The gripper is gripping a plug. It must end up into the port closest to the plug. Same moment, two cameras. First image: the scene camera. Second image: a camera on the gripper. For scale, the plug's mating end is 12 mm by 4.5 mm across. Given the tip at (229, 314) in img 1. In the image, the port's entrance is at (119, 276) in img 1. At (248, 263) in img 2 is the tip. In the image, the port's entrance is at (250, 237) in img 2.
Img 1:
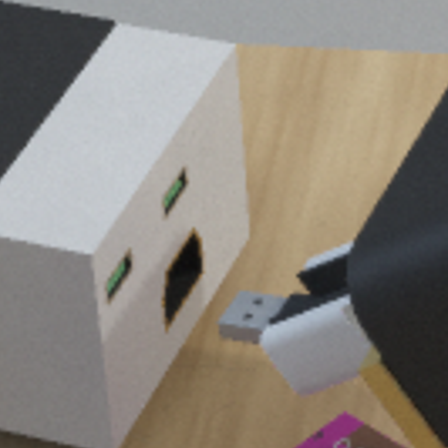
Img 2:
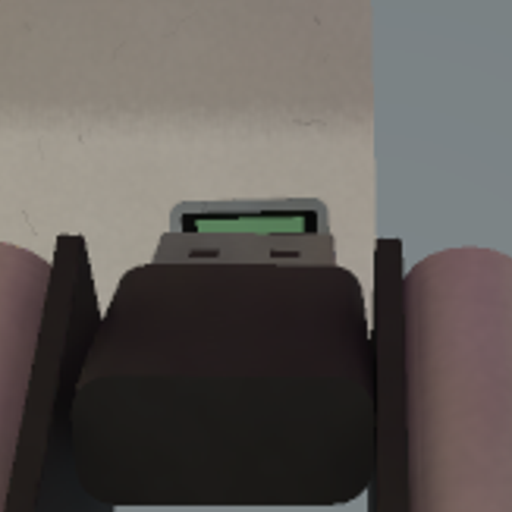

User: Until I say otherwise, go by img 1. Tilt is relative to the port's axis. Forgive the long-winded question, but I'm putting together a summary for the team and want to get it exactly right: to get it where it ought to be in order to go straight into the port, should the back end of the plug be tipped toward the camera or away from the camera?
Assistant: Away
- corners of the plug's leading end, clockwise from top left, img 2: (161, 231), (334, 232), (333, 294), (163, 294)
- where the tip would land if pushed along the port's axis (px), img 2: (269, 207)
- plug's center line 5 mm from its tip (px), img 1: (251, 317)

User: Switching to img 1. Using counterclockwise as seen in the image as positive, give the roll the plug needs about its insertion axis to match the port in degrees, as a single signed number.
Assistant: 2

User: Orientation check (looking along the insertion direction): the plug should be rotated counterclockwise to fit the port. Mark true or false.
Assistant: True
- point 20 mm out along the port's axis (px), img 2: (231, 283)
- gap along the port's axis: 26 mm
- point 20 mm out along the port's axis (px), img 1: (205, 293)

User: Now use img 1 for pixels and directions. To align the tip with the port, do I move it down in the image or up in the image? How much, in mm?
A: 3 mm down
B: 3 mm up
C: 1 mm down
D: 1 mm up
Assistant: B

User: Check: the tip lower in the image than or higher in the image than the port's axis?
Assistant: lower
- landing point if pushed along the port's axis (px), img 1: (116, 290)
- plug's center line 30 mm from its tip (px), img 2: (225, 432)
